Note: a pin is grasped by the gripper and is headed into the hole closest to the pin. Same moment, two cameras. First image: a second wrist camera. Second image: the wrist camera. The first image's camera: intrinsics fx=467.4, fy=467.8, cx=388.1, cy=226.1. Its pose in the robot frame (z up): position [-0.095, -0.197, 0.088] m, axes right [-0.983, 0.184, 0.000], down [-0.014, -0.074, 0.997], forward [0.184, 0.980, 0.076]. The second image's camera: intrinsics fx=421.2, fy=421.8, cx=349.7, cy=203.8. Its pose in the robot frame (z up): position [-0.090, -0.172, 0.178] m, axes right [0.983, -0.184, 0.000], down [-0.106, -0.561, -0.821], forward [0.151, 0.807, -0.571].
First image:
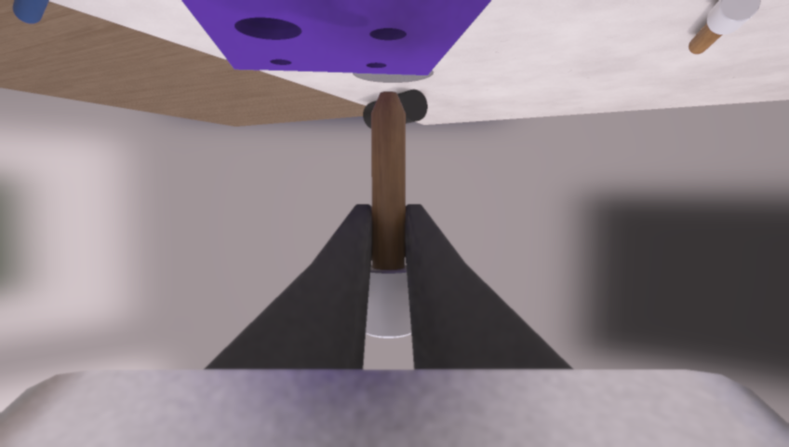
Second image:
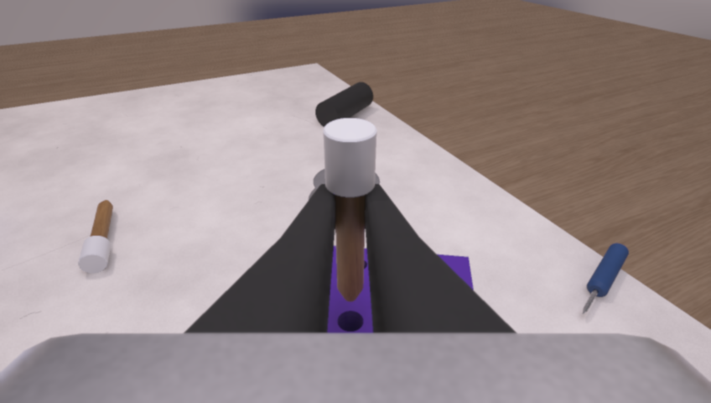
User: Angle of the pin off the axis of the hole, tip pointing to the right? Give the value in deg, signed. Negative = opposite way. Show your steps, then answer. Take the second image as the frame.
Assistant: Tip at (350, 297)
50 mm back along its center line: (350, 182)
If it were straight, that would be at (350, 182)
The difference has a component of 0.2 px to the left
At about 3.3 px/mm, that's 0.2 / 3.3 = 0.1 mm
Its back end leans asin(0.1 / 50) = 0° that way
So: 0

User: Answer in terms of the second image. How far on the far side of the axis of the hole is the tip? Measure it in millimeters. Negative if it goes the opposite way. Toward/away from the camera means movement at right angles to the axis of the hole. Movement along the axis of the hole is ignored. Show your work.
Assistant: The second image: tip at (350, 297), hole at (350, 321)
The first image: tip at (388, 92), hole at (388, 34)
Let g be the gap along the axis, d the offset away from the second image's camera, and s the offset to the right in the second image
s ≈ 0.0 mm
In the second image it looks 8.5 mm out along the axis: 0.64 g + 0.77 d = 8.5
In the first image it looks 15.1 mm out along the axis: 0.95 g + 0.31 d = 15.1
Solving: g = 16.9 mm, d = -3.0 mm
So: -3.0

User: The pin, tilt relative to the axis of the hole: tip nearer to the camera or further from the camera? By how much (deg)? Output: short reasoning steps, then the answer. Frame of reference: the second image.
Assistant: Tip at (350, 297)
50 mm back along its center line: (350, 182)
If it were straight, that would be at (350, 182)
The difference has a component of 0.1 px nearer to the camera
At about 1.74 px/mm, that's 0.1 / 1.74 = 0.1 mm
Its back end leans asin(0.1 / 50) = 0° that way
So: 0°
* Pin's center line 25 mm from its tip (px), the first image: (388, 182)
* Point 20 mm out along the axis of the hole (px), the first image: (388, 106)
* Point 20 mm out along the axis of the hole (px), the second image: (350, 285)
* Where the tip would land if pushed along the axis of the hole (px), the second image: (350, 326)
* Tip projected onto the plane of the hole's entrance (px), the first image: (388, 30)
